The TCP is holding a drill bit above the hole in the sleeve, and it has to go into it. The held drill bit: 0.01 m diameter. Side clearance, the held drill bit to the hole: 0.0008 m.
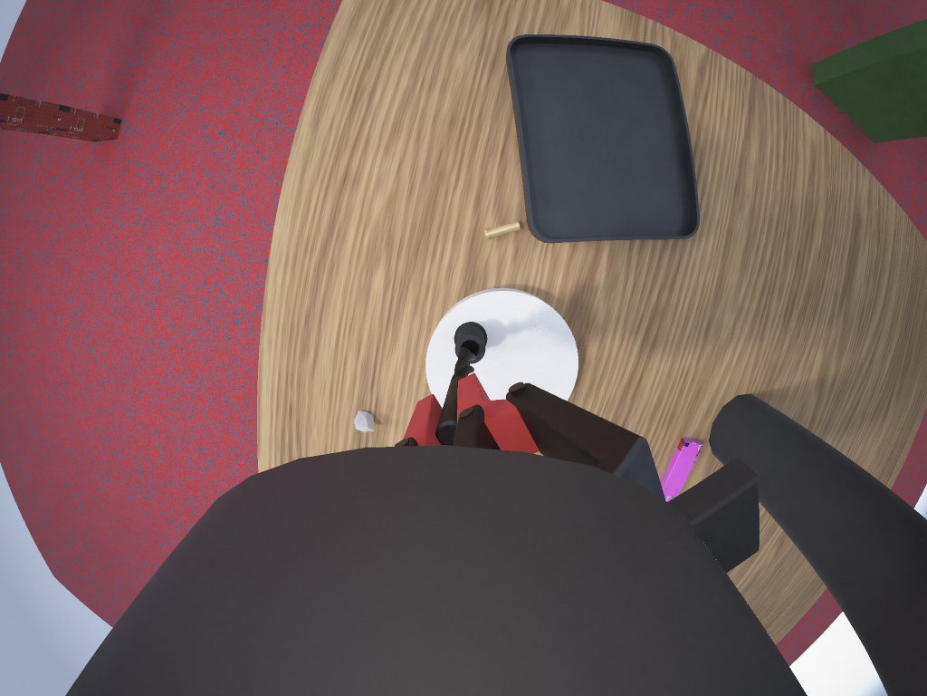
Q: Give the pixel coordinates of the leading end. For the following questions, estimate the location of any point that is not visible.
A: (467, 353)

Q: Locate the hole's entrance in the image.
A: (470, 349)

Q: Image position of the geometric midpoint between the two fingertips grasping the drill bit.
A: (455, 404)

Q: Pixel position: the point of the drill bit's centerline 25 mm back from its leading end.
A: (465, 365)

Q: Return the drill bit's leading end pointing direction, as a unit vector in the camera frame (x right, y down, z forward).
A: [0.06, -0.23, 0.97]

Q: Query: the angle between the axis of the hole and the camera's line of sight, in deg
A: 14.8

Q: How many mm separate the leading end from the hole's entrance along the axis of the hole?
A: Can't tell exactly when looking along the axis: roughly 5 to 29 mm. A side view would settle it.

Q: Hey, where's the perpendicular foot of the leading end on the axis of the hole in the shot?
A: (470, 353)

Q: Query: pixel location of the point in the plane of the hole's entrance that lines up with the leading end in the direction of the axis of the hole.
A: (467, 349)

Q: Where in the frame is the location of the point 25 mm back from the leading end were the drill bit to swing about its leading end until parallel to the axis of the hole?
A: (466, 366)

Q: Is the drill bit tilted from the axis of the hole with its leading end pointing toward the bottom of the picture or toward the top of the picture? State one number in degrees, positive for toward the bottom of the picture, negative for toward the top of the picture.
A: 1.3

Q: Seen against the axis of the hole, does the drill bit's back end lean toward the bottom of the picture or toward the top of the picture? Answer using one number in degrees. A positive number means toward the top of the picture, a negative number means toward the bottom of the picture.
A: 1.3

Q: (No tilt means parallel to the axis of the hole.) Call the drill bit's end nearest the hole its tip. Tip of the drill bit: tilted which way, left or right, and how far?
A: 1.8° to the right

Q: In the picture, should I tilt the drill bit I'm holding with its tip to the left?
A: Yes

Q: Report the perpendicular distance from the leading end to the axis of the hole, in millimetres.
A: 1.5
